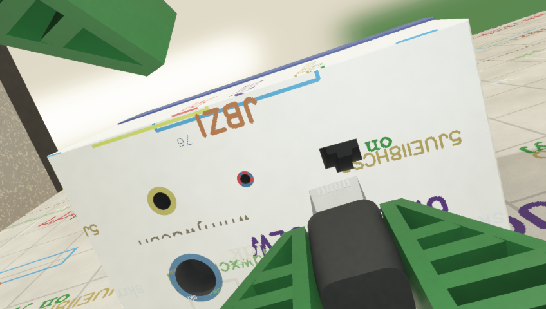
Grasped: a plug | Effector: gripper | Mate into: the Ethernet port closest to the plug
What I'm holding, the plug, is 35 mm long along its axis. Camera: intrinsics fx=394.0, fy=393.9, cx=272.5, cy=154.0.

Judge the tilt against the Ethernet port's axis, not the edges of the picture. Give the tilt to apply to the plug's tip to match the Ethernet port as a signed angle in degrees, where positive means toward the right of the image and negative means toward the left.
+10°
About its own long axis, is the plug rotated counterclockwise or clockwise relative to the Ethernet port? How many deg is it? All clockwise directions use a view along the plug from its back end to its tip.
0°
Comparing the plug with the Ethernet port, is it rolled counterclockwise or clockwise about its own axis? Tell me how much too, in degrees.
0°
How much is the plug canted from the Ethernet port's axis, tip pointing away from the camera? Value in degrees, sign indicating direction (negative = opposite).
-5
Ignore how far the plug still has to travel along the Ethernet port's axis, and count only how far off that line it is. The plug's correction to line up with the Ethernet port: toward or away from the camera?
Away
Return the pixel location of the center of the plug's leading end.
(336, 194)
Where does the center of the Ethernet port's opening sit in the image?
(340, 154)
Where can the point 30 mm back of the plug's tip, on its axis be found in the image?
(361, 280)
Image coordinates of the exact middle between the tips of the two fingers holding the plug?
(350, 241)
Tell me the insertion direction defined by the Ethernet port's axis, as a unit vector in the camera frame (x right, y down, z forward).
[0.18, -0.31, 0.93]
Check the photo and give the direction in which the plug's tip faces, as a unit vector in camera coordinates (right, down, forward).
[0.01, -0.39, 0.92]
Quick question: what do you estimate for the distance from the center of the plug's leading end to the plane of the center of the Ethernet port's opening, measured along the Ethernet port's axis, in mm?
34.8 mm
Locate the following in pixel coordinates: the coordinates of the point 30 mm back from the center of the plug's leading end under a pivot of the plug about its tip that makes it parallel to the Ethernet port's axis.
(331, 266)
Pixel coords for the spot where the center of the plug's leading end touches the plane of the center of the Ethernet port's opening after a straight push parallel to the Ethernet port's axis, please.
(339, 150)
